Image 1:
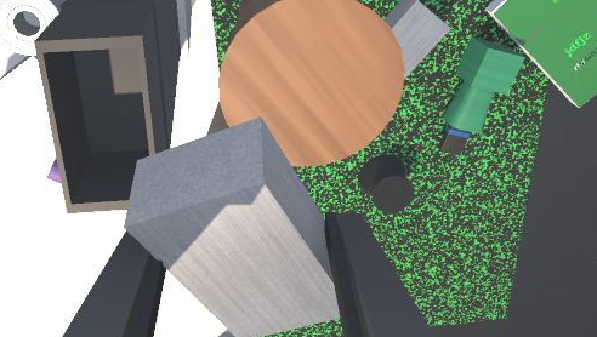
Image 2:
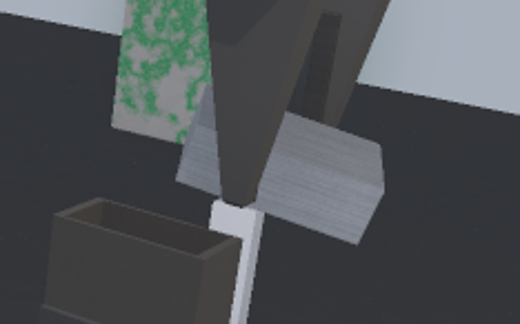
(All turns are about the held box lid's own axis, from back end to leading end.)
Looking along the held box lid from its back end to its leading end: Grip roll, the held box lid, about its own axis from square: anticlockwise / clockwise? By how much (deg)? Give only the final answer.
Anticlockwise, 25 degrees
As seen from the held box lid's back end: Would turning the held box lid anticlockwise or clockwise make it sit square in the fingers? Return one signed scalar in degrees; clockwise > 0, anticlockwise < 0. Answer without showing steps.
25
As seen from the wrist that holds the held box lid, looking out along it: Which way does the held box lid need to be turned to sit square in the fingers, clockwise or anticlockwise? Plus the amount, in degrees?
Clockwise, 25 degrees
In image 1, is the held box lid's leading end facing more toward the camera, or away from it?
Away
